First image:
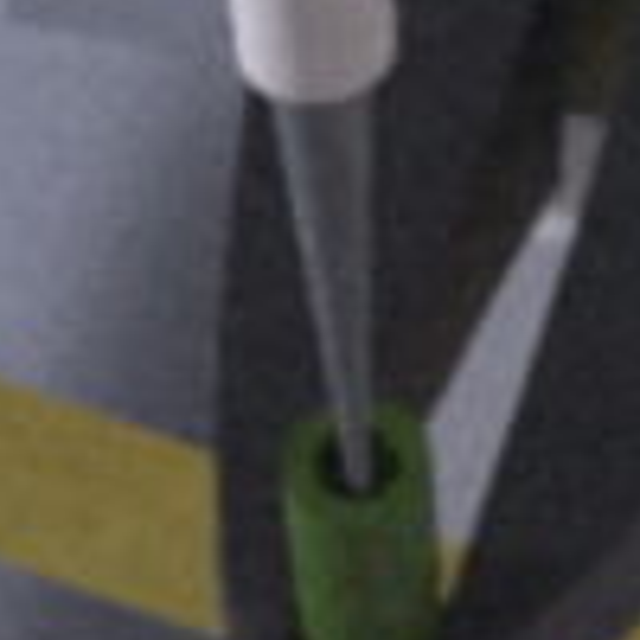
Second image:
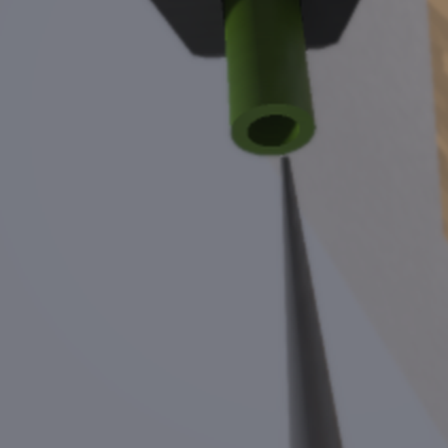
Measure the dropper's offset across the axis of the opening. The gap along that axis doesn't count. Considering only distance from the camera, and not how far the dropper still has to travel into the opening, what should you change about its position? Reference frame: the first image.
Move it farther from the camera
